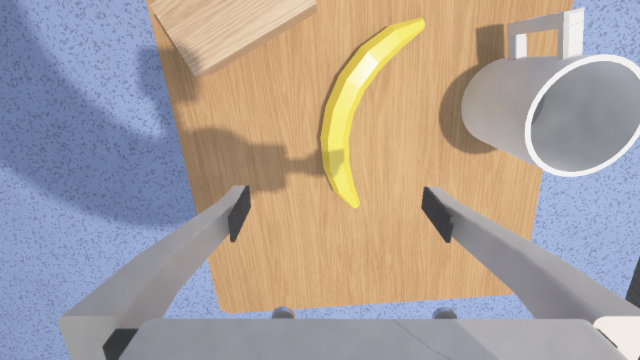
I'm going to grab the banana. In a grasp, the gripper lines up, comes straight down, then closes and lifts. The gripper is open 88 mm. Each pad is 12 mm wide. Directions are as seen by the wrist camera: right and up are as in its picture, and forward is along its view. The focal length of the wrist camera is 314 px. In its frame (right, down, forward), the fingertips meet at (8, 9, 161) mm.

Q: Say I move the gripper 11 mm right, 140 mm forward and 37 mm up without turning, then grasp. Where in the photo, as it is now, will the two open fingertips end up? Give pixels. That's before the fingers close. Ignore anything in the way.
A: (294, 150) and (386, 150)

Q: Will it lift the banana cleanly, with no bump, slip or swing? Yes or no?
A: Yes
